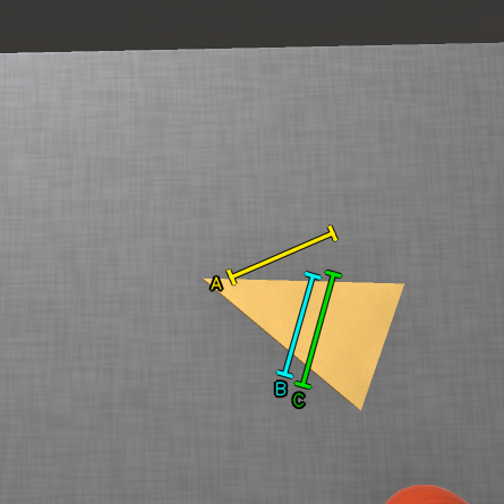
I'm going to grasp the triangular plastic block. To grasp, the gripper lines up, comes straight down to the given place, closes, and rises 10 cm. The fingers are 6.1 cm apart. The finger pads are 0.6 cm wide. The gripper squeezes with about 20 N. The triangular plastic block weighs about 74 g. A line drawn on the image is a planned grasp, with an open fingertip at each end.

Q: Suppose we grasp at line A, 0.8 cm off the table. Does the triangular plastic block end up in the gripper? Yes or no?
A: No
